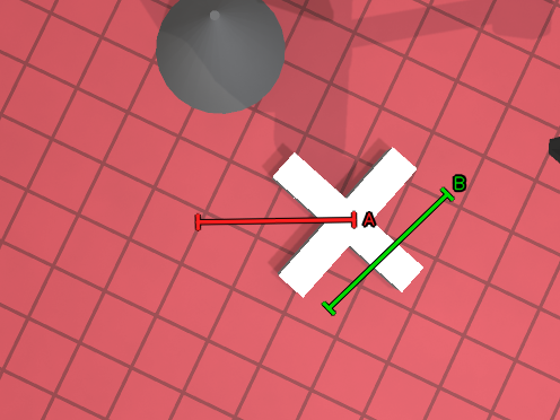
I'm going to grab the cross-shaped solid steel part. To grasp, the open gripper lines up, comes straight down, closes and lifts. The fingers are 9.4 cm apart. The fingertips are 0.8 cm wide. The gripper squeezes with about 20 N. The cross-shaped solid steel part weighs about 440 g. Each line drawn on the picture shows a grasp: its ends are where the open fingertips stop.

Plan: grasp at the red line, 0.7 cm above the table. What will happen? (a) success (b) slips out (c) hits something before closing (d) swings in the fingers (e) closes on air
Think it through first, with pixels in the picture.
Open fingertips: [197, 222] and [354, 219]
Way in: a finger hits the cross-shaped solid steel part at [358, 212].
Answer: c
